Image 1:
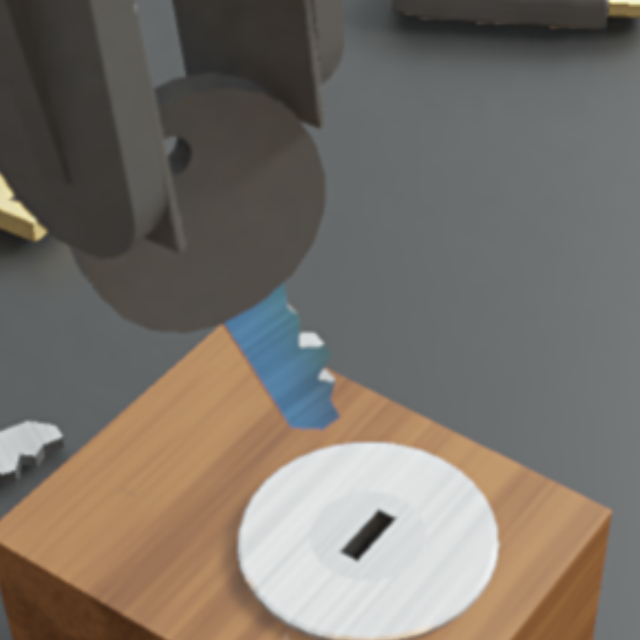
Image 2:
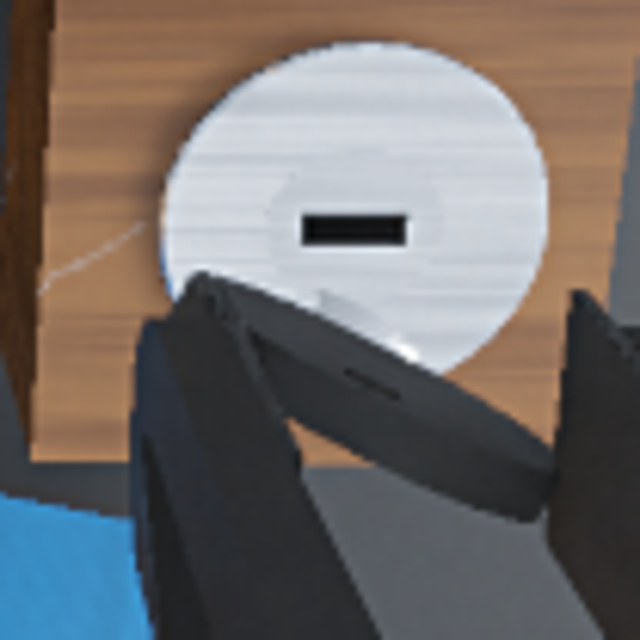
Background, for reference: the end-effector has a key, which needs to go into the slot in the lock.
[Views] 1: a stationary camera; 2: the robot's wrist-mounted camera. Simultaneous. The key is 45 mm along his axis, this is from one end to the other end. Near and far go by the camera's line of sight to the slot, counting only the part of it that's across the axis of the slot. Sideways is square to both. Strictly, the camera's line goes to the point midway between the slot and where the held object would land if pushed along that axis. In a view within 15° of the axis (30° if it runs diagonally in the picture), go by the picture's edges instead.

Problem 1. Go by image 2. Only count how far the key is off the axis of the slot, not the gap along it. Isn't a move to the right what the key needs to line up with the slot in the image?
Yes

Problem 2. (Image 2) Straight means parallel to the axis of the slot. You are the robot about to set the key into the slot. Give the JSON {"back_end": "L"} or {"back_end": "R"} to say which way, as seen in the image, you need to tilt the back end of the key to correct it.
{"back_end": "R"}

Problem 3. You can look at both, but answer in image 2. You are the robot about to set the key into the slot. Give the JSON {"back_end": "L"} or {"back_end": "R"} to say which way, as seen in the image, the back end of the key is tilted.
{"back_end": "L"}

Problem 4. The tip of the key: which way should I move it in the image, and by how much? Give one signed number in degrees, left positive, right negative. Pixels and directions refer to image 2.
3.2°

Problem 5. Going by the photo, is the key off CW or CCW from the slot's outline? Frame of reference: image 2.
It's off 24.0° CW.

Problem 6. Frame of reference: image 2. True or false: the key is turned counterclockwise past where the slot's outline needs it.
False

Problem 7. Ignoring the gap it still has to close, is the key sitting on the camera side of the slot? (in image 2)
Yes

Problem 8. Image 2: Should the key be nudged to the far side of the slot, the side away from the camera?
Yes

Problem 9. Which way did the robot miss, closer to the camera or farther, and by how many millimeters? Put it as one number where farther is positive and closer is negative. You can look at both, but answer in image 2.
-4.3 mm

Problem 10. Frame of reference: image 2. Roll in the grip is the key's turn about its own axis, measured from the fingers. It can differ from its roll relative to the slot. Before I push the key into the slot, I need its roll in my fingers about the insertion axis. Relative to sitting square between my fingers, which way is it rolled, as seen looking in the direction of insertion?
Clockwise

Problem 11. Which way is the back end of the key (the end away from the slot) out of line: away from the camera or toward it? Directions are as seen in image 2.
Toward it
